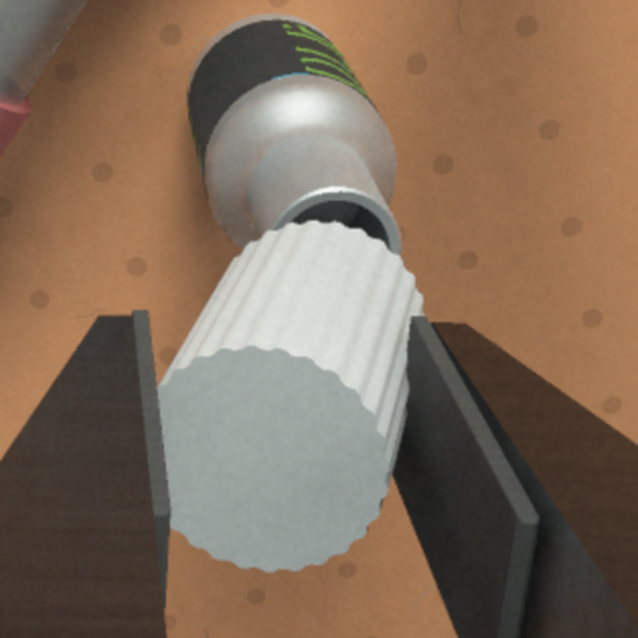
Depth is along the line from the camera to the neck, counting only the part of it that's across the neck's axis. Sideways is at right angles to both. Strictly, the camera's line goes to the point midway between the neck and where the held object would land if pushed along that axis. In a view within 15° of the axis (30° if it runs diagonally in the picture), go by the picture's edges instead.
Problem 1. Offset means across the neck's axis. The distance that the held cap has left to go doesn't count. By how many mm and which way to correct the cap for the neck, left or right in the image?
3.5 mm right
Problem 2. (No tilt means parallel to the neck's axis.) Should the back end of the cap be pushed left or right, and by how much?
Right, 15°
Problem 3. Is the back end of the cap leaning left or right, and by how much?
Left, 15°
